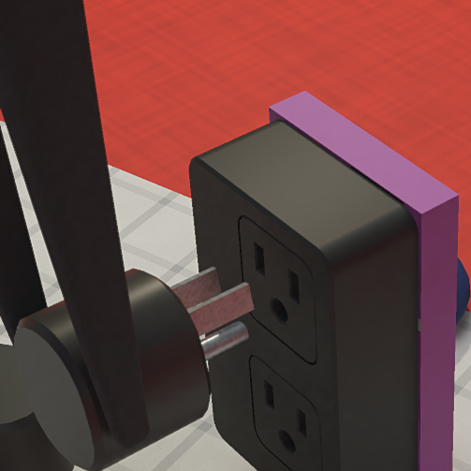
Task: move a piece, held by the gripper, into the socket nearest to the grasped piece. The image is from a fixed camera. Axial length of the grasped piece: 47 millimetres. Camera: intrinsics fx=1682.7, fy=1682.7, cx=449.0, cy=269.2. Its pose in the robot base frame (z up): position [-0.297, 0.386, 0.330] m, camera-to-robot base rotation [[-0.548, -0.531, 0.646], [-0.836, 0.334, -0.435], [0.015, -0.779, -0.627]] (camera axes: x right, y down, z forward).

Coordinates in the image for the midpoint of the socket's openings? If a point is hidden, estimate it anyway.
(277, 290)

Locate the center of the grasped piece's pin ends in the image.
(239, 307)

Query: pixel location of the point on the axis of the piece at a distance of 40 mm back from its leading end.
(84, 383)

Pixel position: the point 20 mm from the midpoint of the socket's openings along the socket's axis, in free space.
(204, 328)

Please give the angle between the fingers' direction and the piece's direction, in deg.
89 degrees

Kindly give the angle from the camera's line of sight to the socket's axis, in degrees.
64 degrees

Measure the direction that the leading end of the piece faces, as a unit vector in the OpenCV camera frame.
[0.75, -0.39, 0.54]

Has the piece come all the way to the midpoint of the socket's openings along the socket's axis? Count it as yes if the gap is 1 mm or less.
No

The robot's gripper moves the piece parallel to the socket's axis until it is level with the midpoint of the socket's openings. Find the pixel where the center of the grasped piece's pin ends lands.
(274, 289)

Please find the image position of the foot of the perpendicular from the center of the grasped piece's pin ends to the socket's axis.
(242, 308)

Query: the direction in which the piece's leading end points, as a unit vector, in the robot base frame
[0.14, -0.99, -0.02]

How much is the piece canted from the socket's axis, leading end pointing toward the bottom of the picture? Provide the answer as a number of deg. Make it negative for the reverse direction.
1

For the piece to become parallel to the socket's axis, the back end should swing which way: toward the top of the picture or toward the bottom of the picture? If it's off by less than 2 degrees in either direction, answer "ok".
ok

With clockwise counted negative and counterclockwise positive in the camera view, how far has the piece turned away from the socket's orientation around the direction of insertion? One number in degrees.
+14°

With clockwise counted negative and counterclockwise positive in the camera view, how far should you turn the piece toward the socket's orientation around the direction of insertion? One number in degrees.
-14°

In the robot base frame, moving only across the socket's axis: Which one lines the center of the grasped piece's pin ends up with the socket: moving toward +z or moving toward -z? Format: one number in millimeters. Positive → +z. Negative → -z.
0.4

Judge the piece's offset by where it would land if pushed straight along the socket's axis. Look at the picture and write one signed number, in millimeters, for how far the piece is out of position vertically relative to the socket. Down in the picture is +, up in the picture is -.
-0.7 mm

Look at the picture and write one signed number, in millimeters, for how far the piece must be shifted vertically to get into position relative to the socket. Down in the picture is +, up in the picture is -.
+0.7 mm

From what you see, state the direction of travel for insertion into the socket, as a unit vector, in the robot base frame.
[0.15, -0.99, 0.00]

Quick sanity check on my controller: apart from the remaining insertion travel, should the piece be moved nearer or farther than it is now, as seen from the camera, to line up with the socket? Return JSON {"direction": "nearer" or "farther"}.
{"direction": "nearer"}
